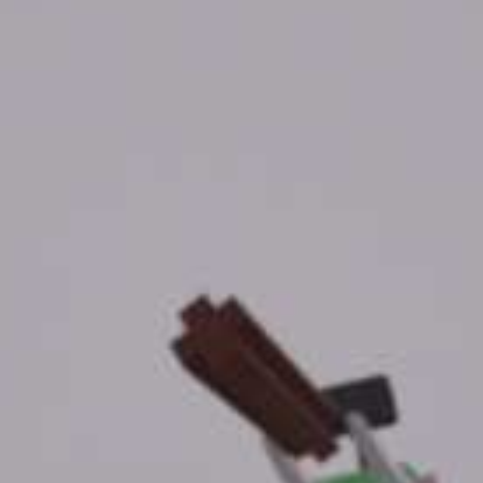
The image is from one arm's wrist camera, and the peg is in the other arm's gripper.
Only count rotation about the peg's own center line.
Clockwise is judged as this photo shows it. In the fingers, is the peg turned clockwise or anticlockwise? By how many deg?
24° anticlockwise
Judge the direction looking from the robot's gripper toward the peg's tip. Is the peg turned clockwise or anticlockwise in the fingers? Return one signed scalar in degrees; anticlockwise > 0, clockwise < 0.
-24
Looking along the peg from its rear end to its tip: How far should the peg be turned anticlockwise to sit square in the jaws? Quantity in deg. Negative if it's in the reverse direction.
24
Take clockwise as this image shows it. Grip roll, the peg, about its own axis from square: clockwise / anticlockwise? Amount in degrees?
24° anticlockwise
